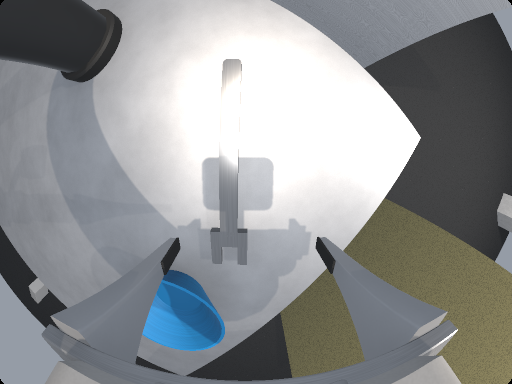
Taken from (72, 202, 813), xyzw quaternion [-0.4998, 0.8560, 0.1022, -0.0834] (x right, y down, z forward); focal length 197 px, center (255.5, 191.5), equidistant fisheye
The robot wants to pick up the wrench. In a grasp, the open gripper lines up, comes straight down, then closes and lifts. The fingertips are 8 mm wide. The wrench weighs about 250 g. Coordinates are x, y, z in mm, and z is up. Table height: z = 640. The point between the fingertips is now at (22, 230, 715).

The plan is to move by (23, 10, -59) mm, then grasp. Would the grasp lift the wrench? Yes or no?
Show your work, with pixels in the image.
Open fingertips: (178, 192) and (272, 192)
Their height above the table: 16 mm
Way in: clear.
Between the pads: nothing. They close 7 mm short of it.
Answer: No
